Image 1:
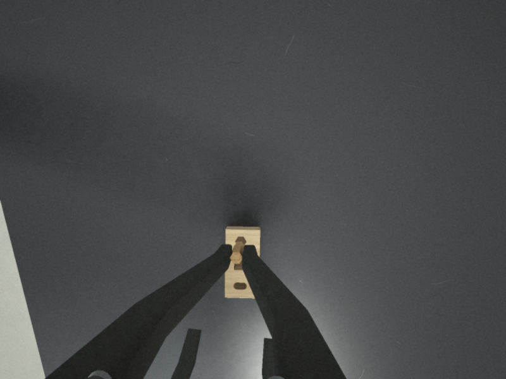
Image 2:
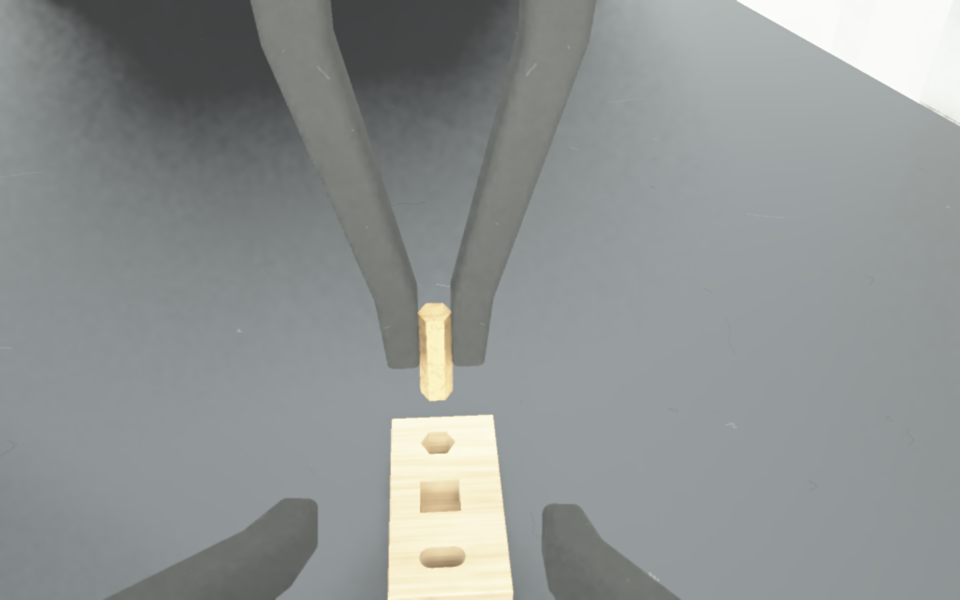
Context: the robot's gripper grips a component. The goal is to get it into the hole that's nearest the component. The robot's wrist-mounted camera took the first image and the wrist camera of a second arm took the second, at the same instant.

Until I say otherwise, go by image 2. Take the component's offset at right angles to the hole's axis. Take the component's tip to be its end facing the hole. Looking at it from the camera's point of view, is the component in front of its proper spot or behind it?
behind

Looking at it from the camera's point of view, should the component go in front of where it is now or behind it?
front

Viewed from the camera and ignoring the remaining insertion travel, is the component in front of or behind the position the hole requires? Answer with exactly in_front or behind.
behind
